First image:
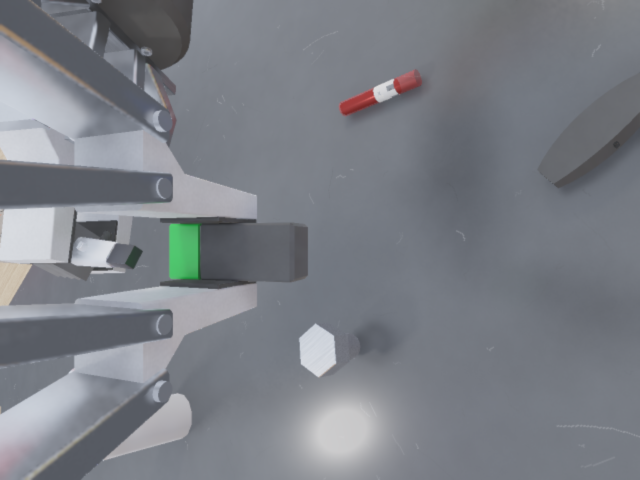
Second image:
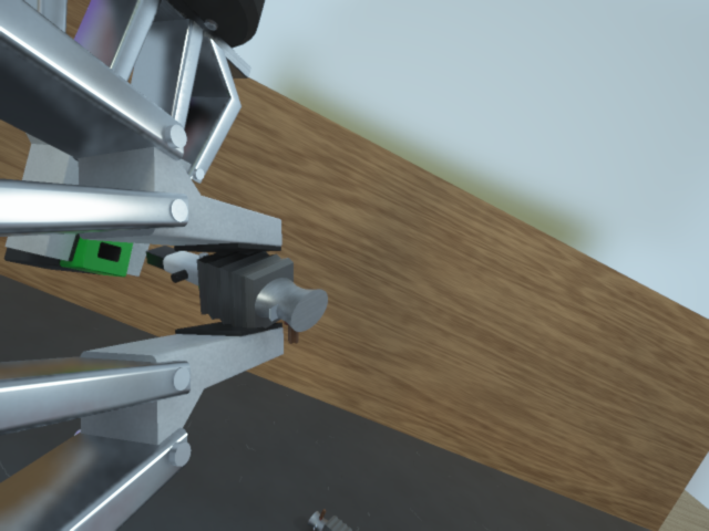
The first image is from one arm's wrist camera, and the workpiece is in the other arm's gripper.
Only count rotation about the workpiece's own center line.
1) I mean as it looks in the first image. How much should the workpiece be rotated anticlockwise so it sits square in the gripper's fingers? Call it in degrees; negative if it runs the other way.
18
